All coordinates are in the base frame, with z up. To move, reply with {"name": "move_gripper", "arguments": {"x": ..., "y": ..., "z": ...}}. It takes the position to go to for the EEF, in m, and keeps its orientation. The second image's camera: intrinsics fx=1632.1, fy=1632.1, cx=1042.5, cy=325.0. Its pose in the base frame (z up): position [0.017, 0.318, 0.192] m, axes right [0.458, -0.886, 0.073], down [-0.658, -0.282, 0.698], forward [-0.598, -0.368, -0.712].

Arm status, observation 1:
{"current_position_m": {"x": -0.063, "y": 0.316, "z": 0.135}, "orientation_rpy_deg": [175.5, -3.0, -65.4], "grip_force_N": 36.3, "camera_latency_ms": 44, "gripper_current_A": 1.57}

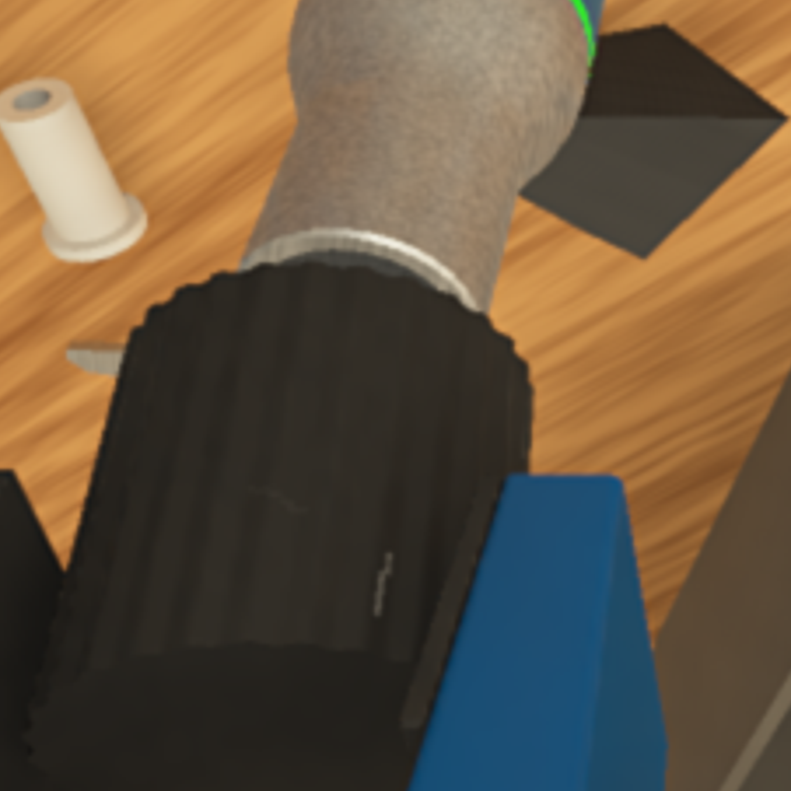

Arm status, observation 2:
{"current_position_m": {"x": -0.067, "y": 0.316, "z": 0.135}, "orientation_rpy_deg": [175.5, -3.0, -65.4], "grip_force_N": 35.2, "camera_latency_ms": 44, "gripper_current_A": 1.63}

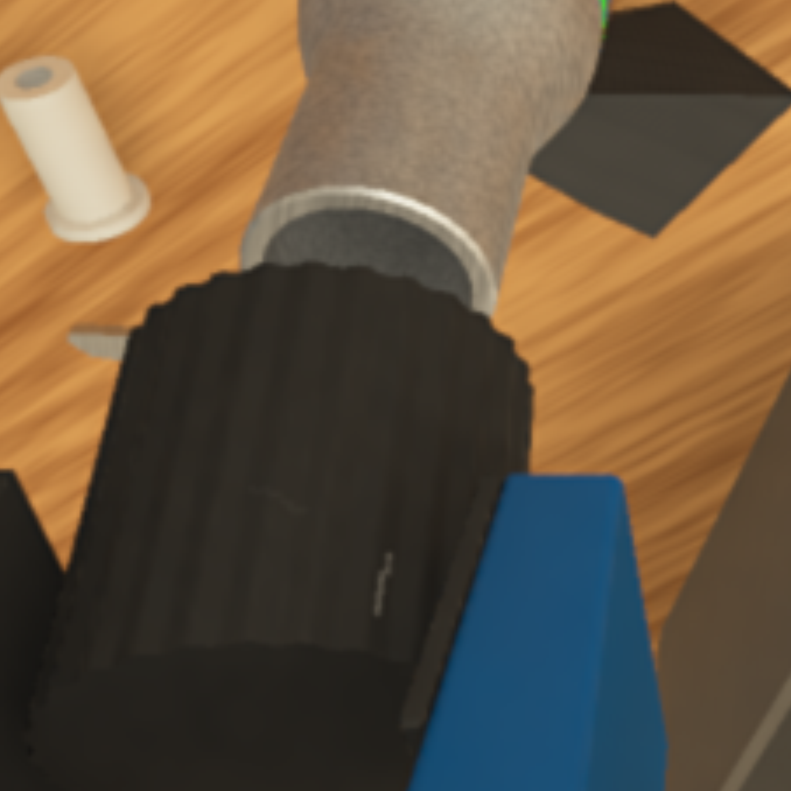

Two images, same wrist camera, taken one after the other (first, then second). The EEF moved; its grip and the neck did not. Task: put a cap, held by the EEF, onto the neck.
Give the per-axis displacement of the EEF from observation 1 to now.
{"x": -0.004, "y": 0.000, "z": 0.000}

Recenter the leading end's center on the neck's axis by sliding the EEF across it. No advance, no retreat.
{"name": "move_gripper", "arguments": {"x": -0.070, "y": 0.316, "z": 0.135}}

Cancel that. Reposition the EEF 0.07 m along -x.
{"name": "move_gripper", "arguments": {"x": -0.137, "y": 0.316, "z": 0.135}}
